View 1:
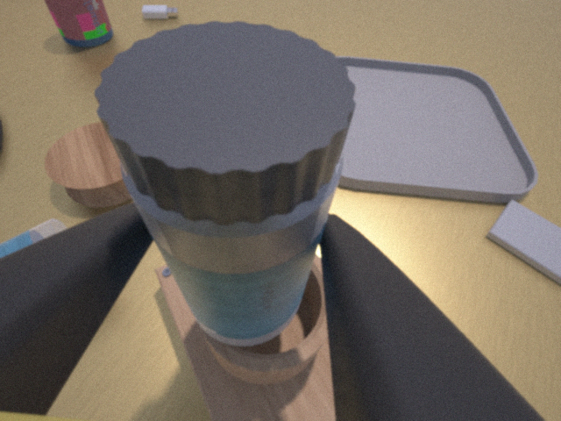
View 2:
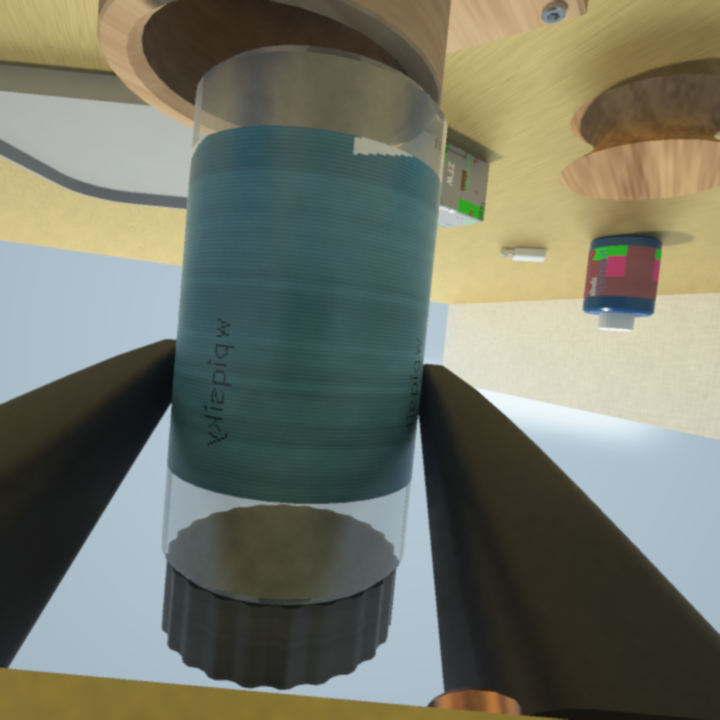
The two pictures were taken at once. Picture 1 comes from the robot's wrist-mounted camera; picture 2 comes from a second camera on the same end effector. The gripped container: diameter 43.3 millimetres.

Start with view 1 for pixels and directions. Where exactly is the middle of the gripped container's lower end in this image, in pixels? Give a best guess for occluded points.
(246, 289)
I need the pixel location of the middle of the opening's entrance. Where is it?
(267, 293)
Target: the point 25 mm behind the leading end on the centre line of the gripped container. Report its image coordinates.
(244, 260)
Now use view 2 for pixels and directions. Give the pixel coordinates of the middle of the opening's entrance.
(279, 96)
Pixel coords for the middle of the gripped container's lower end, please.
(325, 114)
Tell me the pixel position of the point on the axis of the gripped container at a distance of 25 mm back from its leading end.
(312, 255)
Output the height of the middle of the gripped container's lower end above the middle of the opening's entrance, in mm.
2
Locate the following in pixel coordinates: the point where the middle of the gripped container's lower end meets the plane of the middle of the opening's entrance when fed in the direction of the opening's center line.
(326, 101)
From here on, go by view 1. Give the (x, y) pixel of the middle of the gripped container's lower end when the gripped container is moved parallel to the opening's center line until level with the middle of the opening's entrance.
(246, 291)
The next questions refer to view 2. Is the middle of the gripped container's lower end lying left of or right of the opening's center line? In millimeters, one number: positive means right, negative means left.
8
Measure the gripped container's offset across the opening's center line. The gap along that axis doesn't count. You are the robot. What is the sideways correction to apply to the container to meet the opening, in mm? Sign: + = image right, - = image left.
-8 mm
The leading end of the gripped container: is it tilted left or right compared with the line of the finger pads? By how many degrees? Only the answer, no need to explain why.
0 degrees
